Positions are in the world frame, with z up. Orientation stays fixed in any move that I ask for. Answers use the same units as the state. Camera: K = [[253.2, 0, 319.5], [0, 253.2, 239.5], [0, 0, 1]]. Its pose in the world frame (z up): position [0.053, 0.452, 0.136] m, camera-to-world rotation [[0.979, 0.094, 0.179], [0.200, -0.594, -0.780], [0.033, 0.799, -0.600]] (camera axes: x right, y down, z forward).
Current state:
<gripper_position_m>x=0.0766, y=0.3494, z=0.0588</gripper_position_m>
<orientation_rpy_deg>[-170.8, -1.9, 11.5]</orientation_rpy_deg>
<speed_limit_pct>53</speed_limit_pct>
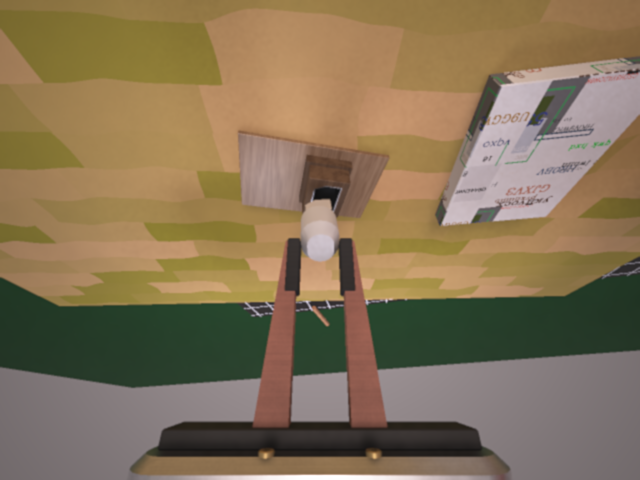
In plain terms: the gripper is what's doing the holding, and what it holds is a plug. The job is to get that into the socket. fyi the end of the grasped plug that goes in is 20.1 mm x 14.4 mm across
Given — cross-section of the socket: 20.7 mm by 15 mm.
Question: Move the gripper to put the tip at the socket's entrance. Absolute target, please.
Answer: x=0.0808, y=0.3523, z=0.0481

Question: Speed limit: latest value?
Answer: 53%
